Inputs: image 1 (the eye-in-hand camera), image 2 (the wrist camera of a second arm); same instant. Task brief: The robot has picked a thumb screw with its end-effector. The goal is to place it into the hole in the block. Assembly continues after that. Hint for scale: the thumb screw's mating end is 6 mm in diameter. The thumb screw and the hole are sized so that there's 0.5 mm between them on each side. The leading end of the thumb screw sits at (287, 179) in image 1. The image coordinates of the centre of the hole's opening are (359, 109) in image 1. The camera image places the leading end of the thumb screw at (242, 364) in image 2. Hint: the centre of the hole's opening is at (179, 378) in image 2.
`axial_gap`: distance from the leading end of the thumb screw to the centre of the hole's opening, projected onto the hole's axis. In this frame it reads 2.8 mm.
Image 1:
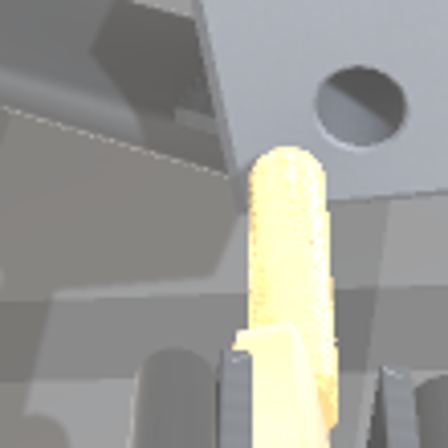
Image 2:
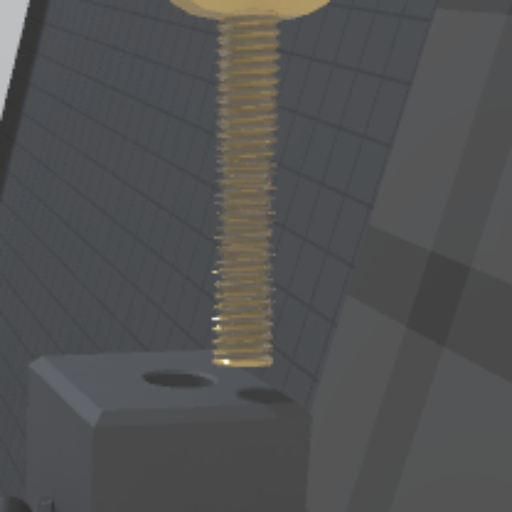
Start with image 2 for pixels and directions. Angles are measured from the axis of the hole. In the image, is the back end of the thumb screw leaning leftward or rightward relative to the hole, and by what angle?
Leftward, 2.3°

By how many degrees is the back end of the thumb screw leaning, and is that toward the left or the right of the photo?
2.3°, toward the left.

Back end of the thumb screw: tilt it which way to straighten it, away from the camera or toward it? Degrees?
Toward the camera, 7.4°

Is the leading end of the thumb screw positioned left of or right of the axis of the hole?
right

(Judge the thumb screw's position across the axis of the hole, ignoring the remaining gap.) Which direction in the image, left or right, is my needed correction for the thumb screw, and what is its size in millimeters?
Left, 6.0 mm

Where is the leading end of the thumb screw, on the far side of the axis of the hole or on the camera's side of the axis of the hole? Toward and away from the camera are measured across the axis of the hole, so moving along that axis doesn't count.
camera's side

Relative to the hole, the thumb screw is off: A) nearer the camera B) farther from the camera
A

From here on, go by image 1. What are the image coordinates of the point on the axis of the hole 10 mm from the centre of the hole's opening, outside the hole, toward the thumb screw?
(347, 171)

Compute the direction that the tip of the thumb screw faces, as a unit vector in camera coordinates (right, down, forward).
[0.08, -0.49, 0.87]

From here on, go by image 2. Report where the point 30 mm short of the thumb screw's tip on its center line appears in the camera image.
(248, 39)

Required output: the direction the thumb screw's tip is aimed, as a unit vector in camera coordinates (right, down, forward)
[0.00, 0.99, 0.15]

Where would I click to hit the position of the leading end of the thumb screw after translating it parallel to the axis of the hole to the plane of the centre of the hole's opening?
(241, 392)

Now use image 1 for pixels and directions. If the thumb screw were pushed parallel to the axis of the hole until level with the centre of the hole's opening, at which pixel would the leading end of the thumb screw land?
(291, 162)

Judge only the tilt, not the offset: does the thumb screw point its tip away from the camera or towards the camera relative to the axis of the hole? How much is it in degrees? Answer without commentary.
away, 2.2 degrees

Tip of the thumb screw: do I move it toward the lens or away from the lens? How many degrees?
Toward the lens, 2.2°

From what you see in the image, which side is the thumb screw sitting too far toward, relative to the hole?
The left

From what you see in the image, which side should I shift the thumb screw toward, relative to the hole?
The right
